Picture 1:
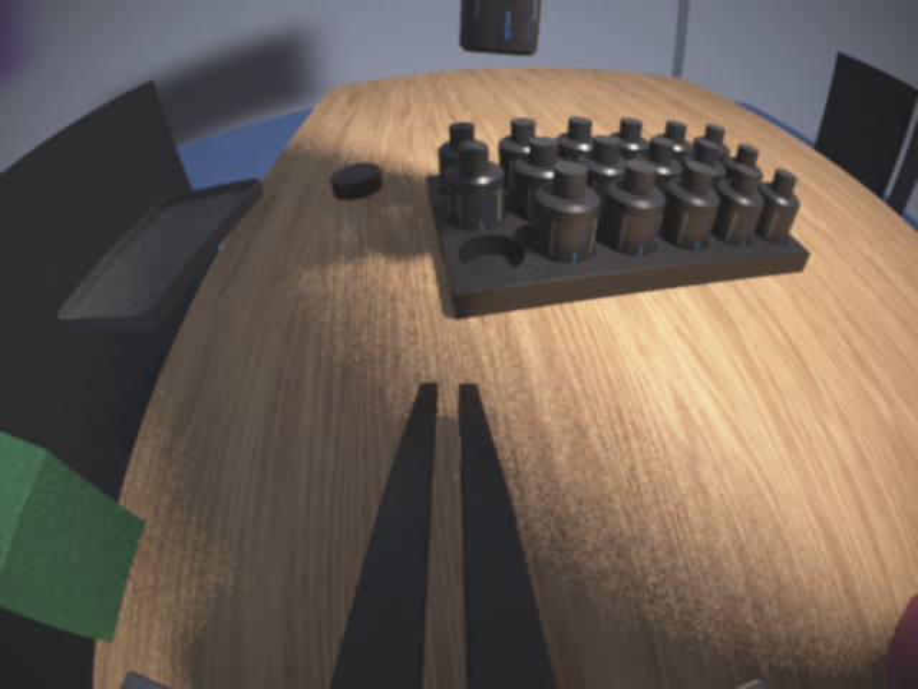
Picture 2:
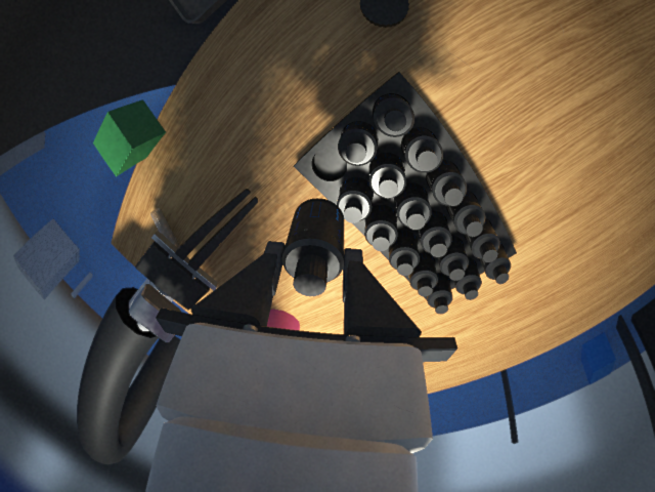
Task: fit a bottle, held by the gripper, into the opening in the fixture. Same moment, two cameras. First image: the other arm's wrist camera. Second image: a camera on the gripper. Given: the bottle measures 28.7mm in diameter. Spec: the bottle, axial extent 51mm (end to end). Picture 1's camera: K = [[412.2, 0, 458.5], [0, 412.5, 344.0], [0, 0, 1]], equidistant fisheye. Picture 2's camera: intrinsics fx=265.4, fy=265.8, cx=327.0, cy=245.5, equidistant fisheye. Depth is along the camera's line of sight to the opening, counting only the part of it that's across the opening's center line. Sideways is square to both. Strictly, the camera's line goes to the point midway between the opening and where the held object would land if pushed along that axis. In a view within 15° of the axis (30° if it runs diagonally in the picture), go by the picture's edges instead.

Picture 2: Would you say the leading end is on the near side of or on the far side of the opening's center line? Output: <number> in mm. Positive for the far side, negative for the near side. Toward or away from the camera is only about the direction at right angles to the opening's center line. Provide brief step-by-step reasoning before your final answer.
Picture 2: leading end at (319, 218), opening at (329, 165)
Picture 1: leading end at (497, 52), opening at (491, 252)
Let g be the gap along the axis, d the offset away from picture 2's camera, and s the offset to the right in picture 2
s ≈ 8.1 mm
In picture 2 it looks 29.6 mm out along the axis: 0.38 g + 0.93 d - 0.04 s = 29.6
In picture 1 it looks 76.7 mm out along the axis: 0.82 g - 0.46 d + 0.33 s = 76.7
Solving: g = 88.1 mm, d = -3.8 mm
Answer: -3.8
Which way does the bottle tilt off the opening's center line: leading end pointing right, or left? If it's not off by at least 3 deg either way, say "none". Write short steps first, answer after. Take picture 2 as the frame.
Leading end at (319, 218)
50 mm back along its center line: (309, 283)
If it were straight, that would be at (296, 279)
The difference has a component of 13.8 px right
At about 2.35 px/mm, that's 13.8 / 2.35 = 5.9 mm
Its back end leans asin(5.9 / 50) = 7° that way, so its leading end points left
Answer: left
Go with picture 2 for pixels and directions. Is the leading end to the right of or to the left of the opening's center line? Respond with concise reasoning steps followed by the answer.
Leading end at (319, 218), opening at (329, 165)
Gap along the axis ≈ 88.2 mm
Pushed straight in, it lands at (339, 165)
Its miss has a component of 9.4 px right
Scale that way ≈ 1.17 px/mm
Offset = 9.4 / 1.17 = 8.0 mm
Answer: right
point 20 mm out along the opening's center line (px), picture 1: (490, 215)
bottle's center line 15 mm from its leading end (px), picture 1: (500, 15)
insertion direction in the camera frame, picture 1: [0.06, 0.67, 0.74]
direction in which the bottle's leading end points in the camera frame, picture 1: [-0.03, 0.73, 0.68]
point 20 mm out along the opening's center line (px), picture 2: (325, 173)
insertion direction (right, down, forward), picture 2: [0.17, -0.60, 0.78]
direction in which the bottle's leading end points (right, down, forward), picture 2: [0.05, -0.63, 0.77]
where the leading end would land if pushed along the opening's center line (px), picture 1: (500, 243)
